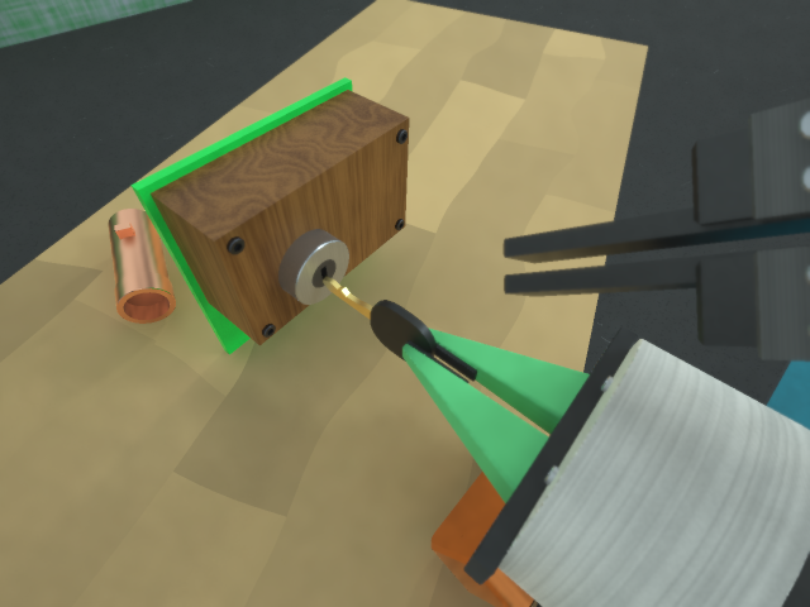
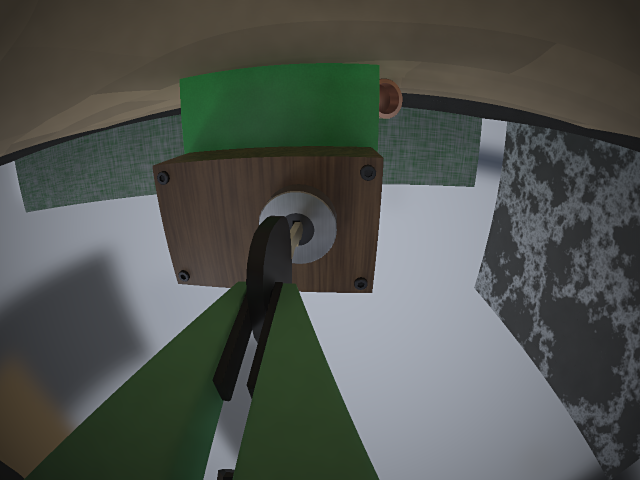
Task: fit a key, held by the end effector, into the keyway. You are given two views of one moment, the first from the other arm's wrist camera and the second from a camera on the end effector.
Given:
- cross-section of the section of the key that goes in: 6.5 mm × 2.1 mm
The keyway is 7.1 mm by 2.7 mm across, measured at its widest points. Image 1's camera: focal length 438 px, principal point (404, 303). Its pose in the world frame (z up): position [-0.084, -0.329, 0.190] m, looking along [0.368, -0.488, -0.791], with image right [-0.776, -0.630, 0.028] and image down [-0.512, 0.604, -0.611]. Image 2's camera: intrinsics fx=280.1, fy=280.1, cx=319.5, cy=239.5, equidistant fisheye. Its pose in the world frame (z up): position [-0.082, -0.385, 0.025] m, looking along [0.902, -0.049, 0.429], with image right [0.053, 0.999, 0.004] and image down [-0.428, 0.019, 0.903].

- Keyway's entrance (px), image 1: (324, 273)
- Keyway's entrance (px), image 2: (296, 229)
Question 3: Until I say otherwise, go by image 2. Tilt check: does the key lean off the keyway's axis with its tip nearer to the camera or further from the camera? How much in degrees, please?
Further, 4°
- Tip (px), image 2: (299, 228)
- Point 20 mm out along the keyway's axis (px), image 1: (363, 300)
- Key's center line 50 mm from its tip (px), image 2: (258, 311)
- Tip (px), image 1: (324, 279)
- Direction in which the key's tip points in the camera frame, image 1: [-0.79, -0.55, 0.28]
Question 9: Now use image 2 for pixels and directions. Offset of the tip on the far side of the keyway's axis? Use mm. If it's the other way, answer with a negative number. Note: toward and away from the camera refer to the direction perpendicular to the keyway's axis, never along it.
-1.5
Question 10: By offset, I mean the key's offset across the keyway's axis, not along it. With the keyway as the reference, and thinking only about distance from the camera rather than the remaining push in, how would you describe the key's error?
Closer to the camera than the target
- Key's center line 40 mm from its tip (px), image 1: (407, 338)
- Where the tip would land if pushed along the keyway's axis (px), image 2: (300, 227)
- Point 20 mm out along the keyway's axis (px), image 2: (287, 257)
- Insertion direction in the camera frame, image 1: [-0.78, -0.51, 0.37]
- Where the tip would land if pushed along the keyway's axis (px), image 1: (322, 277)
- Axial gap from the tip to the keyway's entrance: 1.4 mm
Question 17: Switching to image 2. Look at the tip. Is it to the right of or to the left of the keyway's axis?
Right
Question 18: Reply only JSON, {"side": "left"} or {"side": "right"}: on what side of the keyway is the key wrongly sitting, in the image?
{"side": "right"}
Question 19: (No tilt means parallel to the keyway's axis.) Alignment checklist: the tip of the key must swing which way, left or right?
left
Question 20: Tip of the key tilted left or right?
Right
